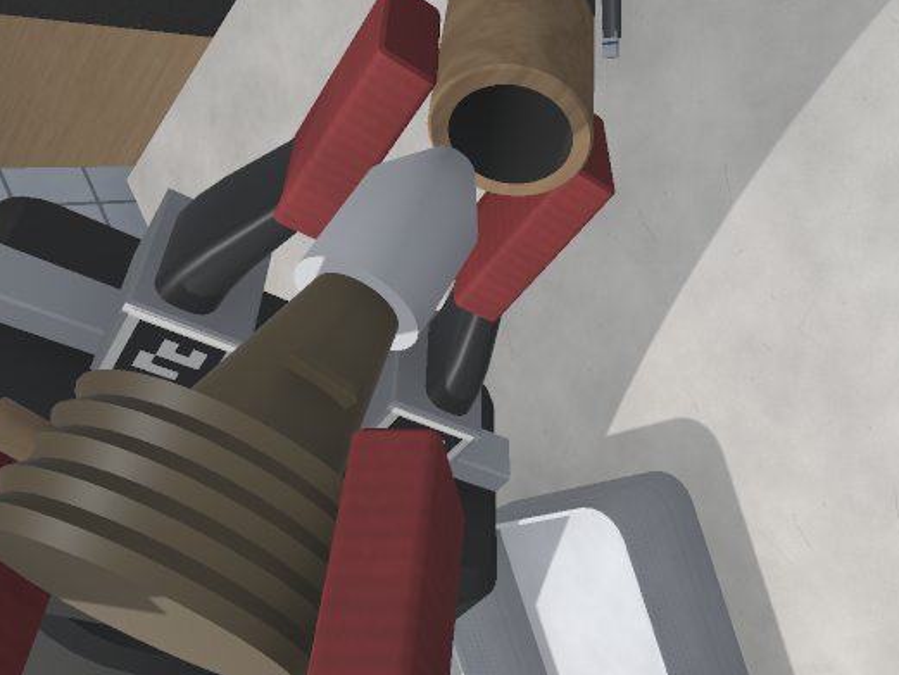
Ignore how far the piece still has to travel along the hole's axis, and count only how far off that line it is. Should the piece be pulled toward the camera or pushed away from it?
pulled
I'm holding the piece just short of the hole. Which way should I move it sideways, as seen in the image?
Right.
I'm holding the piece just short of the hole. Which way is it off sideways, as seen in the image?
Left.
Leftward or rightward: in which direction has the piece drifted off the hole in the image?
Leftward
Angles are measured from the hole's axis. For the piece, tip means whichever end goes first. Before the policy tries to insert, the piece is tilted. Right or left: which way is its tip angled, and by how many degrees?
Right, 20 degrees
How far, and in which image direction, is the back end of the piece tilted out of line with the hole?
20° to the left
